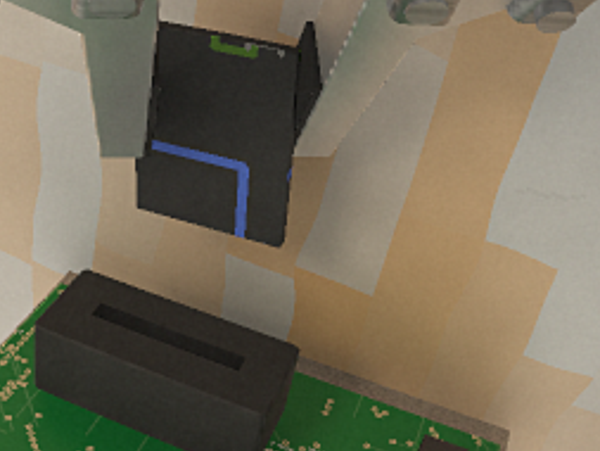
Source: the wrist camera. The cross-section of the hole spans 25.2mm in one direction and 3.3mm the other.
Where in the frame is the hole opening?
(167, 336)
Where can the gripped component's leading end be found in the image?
(209, 224)
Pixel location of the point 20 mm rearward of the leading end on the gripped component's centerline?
(213, 111)
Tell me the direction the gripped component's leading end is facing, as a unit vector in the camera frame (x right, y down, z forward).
[0.04, 0.80, 0.60]
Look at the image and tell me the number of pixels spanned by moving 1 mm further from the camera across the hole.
4.4
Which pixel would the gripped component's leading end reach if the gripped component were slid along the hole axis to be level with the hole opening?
(199, 296)
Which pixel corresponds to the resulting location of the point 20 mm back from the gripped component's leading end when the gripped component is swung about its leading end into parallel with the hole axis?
(224, 110)
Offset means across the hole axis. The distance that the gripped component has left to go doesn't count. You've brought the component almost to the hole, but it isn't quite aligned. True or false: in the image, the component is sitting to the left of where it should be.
False
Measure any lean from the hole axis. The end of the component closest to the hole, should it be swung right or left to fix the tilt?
It should be swung left.
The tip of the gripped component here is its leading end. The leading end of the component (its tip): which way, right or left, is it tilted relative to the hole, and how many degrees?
Right, 5°
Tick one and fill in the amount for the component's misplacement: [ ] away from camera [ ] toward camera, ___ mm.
Away from camera, 10.6 mm
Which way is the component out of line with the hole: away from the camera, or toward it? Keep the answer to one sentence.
It is out of line away from the camera.
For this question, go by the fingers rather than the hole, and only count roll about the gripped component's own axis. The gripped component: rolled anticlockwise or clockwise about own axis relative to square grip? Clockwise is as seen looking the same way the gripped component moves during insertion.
Clockwise
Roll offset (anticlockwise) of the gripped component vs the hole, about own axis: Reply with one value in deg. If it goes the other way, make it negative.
0
